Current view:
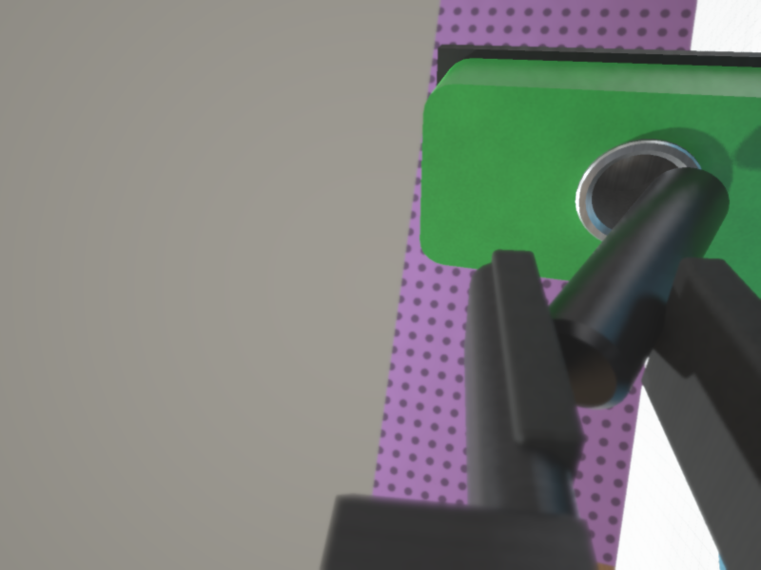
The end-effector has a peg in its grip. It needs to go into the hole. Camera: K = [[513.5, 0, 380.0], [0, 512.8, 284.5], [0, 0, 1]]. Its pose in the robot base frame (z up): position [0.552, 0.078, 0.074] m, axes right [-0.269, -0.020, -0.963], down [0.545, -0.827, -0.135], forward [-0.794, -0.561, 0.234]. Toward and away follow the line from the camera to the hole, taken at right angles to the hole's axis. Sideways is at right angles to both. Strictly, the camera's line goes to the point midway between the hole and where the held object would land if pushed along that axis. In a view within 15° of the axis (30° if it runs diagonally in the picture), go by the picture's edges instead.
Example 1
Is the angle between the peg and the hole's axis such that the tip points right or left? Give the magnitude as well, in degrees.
right, 22 deg
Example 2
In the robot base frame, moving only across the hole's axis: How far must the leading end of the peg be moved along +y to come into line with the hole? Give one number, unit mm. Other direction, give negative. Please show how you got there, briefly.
Move right ≈ -7.8 mm, along [0.00, 0.53, -0.85]
Move to the far side ≈ -2.0 mm, along [0.00, -0.85, -0.53]
y: -7.8 × 0.53 + -2.0 × -0.85 = -2.4 mm
Final answer: -2.4
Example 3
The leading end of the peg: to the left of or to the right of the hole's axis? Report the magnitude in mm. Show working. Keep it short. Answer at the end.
Tip at [686, 200], hole at [638, 198]
Gap along the axis ≈ 4.7 mm
Pushed straight in, it lands at [682, 190]
Its miss has a component of 43.2 px right
Scale that way ≈ 5.58 px/mm
Offset = 43.2 / 5.58 = 7.7 mm
Final answer: right, 7.7 mm
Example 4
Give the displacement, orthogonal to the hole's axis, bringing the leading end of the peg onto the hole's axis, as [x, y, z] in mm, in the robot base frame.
[0.0, -2.4, 7.6]
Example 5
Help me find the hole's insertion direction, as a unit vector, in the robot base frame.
[-1.00, 0.00, 0.00]
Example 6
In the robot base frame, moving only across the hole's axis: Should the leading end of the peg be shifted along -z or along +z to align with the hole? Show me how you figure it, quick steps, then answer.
Move right ≈ -7.8 mm, along [0.00, 0.53, -0.85]
Move to the far side ≈ -2.0 mm, along [0.00, -0.85, -0.53]
z: -7.8 × -0.85 + -2.0 × -0.53 = 7.7 mm
Final answer: +z
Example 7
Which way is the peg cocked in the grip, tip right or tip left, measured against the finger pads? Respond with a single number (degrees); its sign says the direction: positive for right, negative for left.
32
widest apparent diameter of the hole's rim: 98 px
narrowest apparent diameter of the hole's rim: 78 px
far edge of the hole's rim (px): [653, 233]
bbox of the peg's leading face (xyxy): [653, 171, 722, 228]
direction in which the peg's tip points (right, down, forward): [0.63, -0.50, 0.60]
